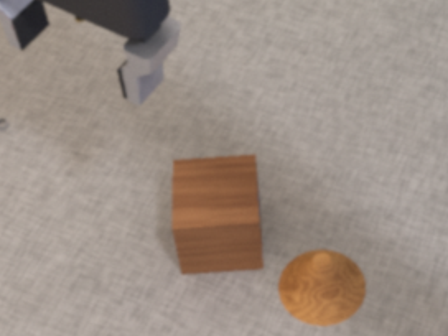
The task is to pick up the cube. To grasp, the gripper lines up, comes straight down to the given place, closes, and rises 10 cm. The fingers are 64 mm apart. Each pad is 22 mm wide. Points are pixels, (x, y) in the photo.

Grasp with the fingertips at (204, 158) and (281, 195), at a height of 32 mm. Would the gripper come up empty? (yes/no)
yes
